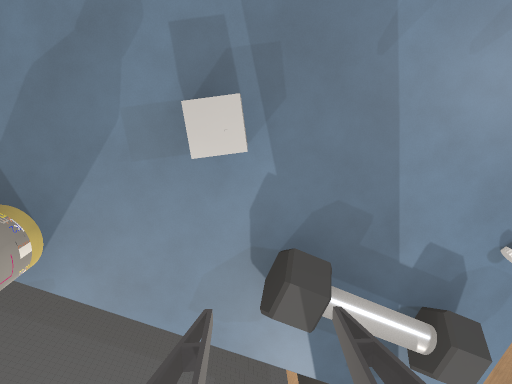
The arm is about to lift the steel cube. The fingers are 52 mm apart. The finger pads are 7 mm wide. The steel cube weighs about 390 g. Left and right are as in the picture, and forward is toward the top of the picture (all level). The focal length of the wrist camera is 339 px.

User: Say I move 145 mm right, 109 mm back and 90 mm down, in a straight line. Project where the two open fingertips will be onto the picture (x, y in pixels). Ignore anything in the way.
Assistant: (414, 363) and (479, 361)

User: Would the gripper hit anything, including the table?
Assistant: Yes

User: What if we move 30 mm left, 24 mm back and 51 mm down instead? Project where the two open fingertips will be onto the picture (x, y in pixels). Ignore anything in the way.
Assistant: (171, 300) and (259, 298)

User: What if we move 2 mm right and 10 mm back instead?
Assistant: (218, 335) and (335, 332)

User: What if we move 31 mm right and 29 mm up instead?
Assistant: (292, 364) and (438, 361)
